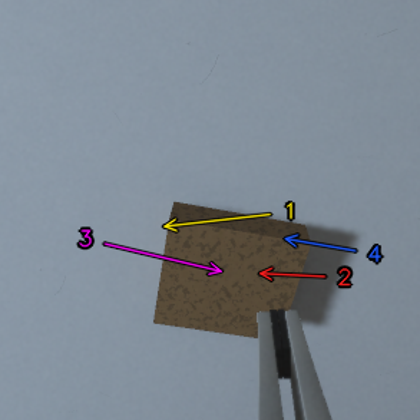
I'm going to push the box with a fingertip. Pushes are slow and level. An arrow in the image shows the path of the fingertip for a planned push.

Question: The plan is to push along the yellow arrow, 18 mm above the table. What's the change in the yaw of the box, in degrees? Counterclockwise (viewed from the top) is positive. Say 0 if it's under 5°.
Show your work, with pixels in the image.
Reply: The push goes from (270, 214) to (164, 226).
In the image, it goes mostly left.
The center of mass is at (228, 274). Projected to the push's height, it's at (228, 280).
The push's line passes above the center of mass.
Pushing left, above the center of mass, turns it counterclockwise.
Answer: 13
